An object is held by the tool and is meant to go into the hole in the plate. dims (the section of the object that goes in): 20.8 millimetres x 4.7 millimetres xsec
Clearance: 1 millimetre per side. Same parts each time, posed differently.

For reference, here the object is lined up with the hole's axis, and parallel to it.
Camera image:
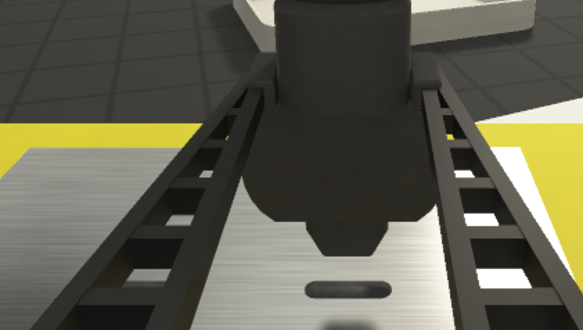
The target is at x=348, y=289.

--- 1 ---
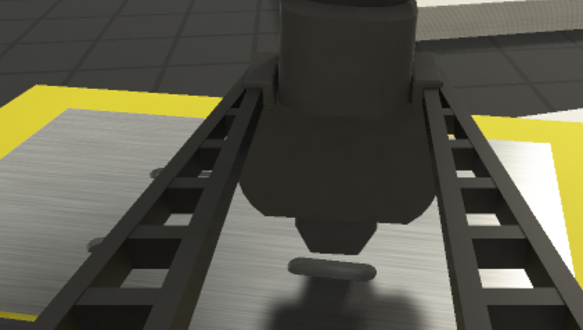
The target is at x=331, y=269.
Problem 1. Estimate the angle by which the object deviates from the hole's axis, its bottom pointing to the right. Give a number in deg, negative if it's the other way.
-4

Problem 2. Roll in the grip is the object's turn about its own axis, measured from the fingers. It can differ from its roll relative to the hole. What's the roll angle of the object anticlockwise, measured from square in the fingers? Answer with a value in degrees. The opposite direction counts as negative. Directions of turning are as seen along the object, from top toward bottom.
0

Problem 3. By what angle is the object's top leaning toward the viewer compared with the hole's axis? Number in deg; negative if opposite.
1

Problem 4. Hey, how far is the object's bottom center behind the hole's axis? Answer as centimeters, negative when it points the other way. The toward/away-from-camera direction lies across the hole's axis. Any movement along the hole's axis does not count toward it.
0.40

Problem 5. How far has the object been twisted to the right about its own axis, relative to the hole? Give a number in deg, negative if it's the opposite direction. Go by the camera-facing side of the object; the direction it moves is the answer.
9
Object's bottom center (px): x=334, y=250
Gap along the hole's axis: 0.26 cm

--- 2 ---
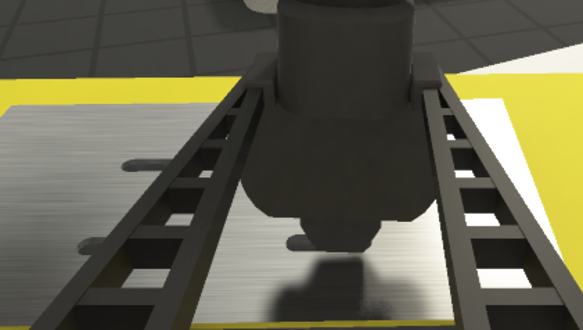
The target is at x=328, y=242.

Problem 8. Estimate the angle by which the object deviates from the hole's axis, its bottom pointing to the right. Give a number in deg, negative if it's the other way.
-3

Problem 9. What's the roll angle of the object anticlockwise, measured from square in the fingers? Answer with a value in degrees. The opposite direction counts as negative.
0

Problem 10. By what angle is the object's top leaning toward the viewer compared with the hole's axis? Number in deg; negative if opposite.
-2

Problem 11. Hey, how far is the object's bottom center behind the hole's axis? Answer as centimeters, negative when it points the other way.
-0.46

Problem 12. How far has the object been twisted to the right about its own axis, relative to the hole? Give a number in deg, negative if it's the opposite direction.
-1
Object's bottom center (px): x=339, y=248
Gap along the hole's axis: 0.18 cm

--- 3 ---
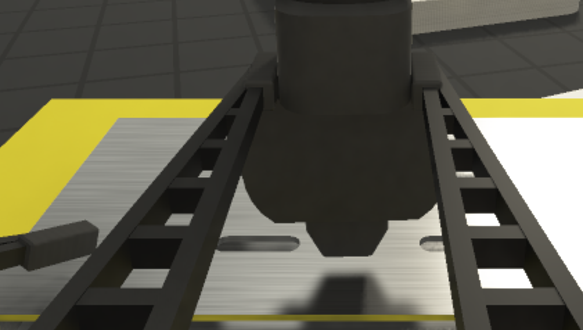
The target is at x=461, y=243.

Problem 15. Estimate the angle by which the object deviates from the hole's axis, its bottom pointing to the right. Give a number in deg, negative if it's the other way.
0

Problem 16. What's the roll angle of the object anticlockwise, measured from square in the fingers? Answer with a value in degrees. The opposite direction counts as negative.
2

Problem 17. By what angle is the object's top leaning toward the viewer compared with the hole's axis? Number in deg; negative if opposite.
0

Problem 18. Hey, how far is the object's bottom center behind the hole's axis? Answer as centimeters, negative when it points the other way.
-1.02

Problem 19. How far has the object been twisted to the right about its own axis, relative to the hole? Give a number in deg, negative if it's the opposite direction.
2
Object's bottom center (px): x=347, y=252
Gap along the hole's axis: 0.35 cm

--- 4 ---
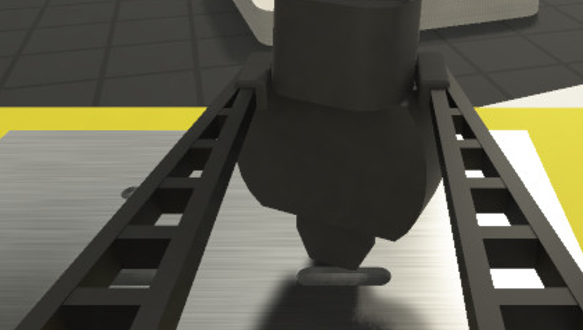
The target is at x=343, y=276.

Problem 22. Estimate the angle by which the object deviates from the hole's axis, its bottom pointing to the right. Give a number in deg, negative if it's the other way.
-4

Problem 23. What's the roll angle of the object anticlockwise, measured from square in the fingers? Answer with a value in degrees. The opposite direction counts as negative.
-21

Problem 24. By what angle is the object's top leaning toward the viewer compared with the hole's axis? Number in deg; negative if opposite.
-5

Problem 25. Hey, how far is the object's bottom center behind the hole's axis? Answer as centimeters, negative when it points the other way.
0.50

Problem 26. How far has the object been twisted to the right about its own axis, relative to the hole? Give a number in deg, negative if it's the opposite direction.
-22
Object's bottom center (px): x=333, y=261
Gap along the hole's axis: 0.05 cm
